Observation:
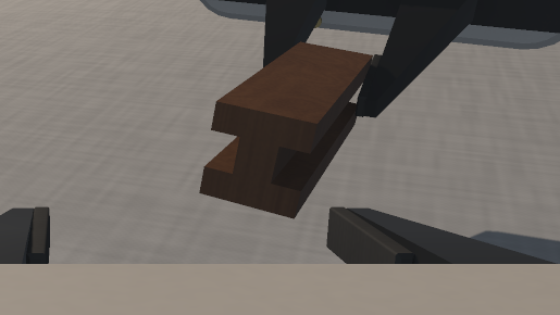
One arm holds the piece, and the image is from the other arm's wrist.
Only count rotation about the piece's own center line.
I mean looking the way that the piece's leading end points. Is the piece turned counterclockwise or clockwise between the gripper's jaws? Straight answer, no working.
Counterclockwise
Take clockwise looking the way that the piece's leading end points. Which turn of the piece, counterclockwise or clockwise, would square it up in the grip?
Clockwise
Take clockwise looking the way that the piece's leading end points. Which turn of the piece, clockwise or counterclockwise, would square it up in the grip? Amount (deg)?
Clockwise, 4°
